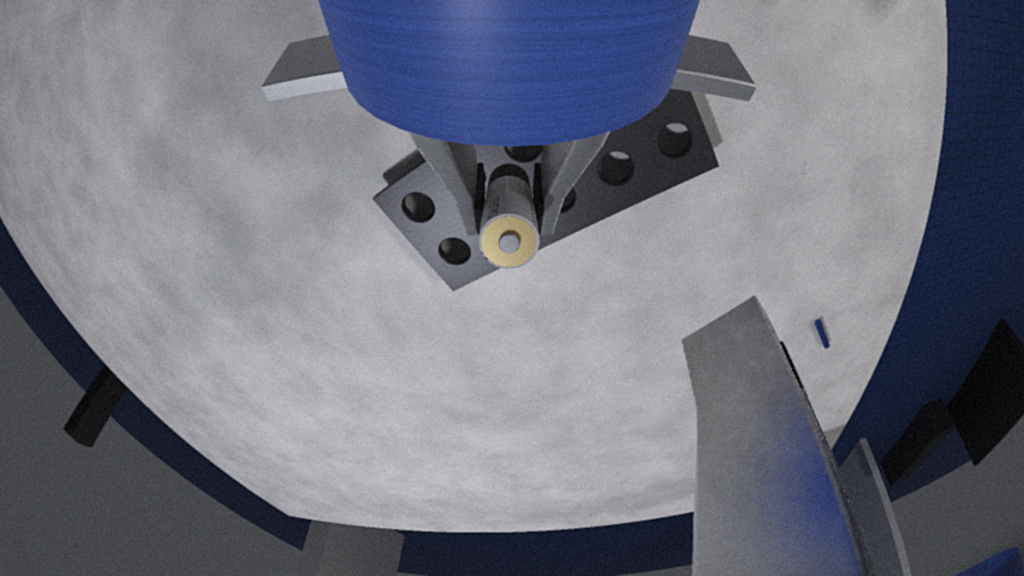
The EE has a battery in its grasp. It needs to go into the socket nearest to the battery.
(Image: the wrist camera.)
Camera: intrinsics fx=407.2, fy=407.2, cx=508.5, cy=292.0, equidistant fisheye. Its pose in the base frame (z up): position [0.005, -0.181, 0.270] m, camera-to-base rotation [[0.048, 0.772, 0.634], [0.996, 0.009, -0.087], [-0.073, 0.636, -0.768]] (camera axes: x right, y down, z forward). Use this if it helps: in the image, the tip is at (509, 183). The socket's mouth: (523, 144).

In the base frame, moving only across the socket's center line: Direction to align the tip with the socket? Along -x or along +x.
-x
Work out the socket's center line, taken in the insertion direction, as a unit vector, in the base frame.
[0.00, 0.00, -1.00]
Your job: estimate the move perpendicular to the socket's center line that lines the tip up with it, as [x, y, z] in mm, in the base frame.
[-3.2, 4.7, 0.0]
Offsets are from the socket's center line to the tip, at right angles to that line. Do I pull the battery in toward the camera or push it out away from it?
Pull it in toward the camera, 4 mm.
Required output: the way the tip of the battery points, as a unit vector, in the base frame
[0.14, -0.08, -0.99]
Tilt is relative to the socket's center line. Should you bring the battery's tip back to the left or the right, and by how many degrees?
The right, 3°
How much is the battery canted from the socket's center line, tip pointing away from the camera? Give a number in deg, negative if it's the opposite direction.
9
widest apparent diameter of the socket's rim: 37 px
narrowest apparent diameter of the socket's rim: 34 px
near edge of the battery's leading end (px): (511, 163)
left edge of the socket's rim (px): (505, 141)
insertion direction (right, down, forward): [0.07, -0.64, 0.77]
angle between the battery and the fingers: 56°
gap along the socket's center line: 44 mm
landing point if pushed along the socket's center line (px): (514, 150)
